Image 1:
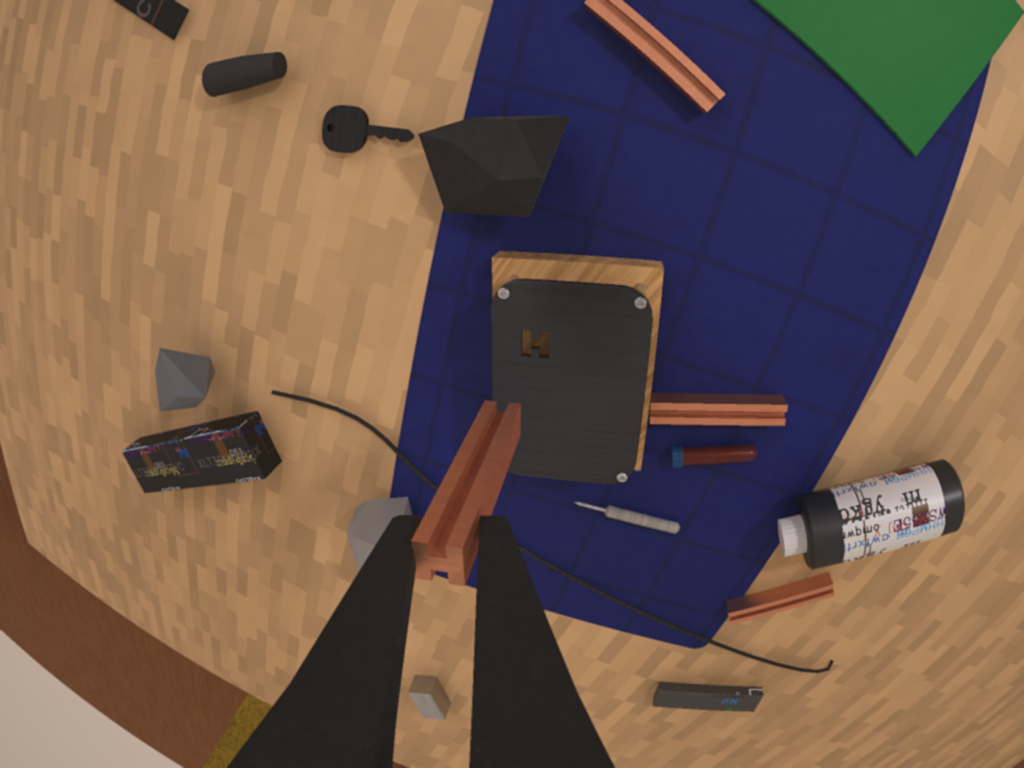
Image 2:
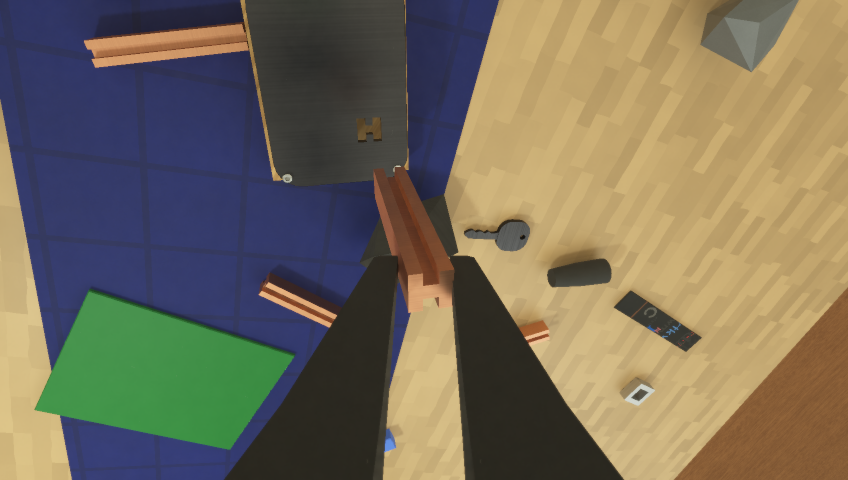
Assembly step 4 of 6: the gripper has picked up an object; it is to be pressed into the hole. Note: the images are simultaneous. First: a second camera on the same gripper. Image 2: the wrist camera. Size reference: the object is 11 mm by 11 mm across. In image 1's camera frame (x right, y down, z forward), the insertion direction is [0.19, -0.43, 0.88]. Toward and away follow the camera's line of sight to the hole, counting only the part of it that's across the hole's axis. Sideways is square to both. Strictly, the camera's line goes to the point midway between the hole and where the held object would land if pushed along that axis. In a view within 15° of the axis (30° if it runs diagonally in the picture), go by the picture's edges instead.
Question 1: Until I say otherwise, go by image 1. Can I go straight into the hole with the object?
Yes. It's lined up and straight, so slide it straight in.
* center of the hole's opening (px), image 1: (535, 344)
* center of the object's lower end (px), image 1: (502, 418)
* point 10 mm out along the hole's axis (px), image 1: (531, 353)
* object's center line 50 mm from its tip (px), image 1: (458, 518)
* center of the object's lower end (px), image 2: (389, 182)
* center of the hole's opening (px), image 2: (369, 130)
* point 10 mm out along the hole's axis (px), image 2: (371, 136)
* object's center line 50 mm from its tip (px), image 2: (417, 255)
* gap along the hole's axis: 63.8 mm
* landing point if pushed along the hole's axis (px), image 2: (369, 129)
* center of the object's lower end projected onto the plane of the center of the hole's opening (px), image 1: (535, 344)

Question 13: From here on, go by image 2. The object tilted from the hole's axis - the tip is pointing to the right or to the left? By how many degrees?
0°
